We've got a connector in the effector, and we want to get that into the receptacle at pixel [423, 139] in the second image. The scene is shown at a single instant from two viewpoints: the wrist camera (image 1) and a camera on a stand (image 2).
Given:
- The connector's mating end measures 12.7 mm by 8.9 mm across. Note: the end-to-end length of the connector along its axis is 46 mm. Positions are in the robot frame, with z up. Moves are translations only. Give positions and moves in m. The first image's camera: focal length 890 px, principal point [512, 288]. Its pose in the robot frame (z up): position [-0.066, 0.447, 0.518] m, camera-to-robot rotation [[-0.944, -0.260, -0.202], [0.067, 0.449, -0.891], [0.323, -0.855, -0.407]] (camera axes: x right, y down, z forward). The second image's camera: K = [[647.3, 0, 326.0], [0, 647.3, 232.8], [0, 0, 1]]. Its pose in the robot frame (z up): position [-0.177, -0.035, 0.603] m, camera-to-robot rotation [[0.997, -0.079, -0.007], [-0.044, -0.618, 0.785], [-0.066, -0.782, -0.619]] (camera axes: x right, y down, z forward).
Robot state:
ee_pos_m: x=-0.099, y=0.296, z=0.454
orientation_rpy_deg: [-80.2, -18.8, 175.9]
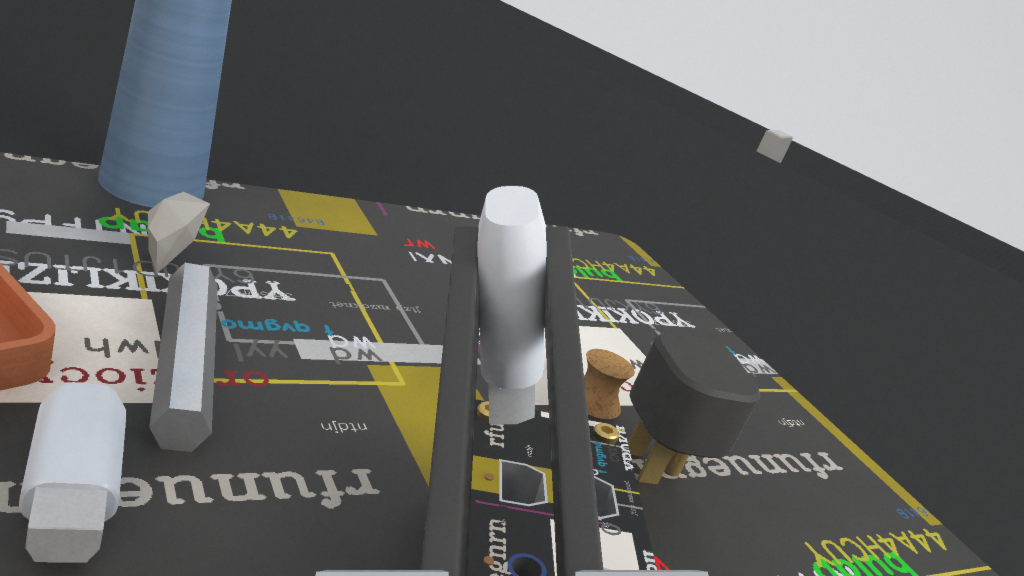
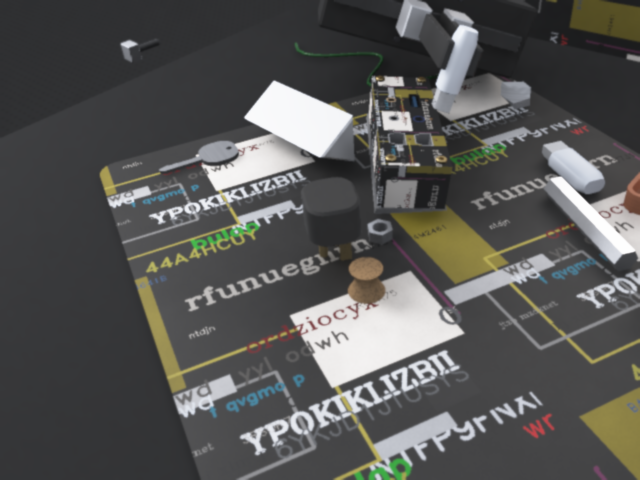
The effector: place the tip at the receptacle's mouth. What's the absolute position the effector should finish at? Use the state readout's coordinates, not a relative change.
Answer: x=-0.108, y=0.295, z=0.435

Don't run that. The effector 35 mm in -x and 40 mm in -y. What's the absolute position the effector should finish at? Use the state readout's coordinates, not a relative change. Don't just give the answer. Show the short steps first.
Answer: Now at x=-0.099, y=0.296, z=0.454
Move by x=-0.035, y=-0.040, z=0.000
x: -0.099 - 0.035 = -0.134
y: 0.296 - 0.040 = 0.256
z: 0.454 + 0.000 = 0.454
So: x=-0.134, y=0.256, z=0.454

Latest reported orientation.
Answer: [-80.2, -18.8, 175.9]
